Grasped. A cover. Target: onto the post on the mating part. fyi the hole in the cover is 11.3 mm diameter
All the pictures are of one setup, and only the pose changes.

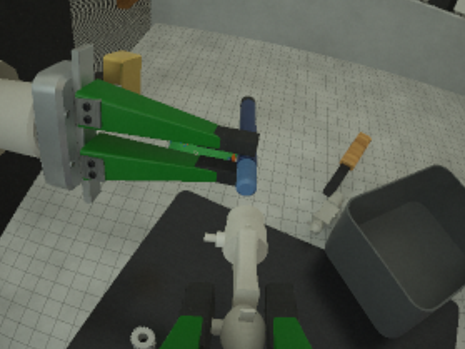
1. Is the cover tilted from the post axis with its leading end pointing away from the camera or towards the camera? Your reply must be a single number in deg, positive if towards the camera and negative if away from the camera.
0
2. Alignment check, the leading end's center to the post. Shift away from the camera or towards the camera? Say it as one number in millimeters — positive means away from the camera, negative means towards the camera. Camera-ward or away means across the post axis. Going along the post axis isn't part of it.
0.0
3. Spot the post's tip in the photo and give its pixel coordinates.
(246, 189)

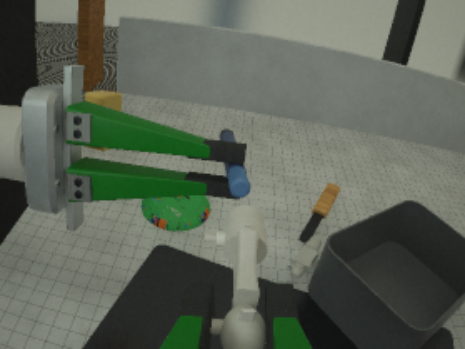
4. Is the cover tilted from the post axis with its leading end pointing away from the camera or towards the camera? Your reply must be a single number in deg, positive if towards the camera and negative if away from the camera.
11
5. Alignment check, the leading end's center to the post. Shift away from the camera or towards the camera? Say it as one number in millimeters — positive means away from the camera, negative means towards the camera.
-5.0
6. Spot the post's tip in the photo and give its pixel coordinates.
(240, 189)
